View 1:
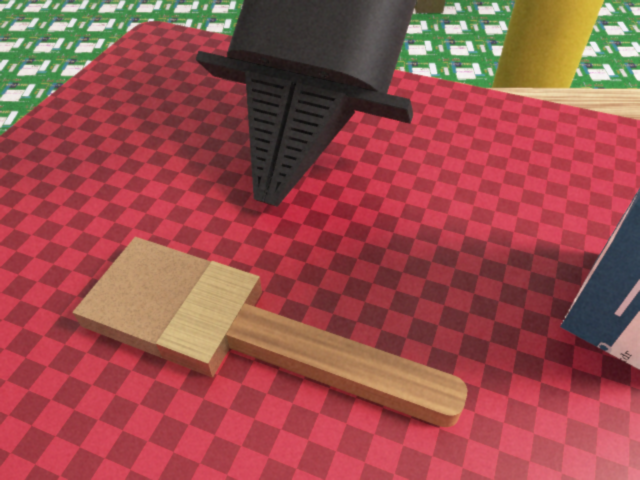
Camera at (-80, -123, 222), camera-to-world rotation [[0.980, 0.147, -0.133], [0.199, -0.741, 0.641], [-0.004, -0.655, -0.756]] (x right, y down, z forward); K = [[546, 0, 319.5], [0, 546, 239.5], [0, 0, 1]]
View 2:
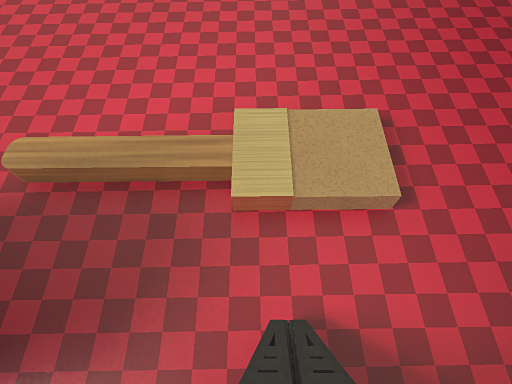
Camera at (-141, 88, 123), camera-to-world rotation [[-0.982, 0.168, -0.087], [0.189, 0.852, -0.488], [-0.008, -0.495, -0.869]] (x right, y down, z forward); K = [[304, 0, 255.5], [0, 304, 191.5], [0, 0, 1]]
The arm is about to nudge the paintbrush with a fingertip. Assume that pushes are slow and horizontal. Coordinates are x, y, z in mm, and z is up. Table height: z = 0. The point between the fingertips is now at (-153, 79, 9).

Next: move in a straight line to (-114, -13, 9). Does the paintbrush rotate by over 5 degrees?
Yes.

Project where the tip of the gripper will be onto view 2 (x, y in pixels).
(164, 139)

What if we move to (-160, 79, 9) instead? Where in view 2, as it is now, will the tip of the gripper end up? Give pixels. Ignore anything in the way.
(309, 324)

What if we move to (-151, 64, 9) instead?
(274, 285)
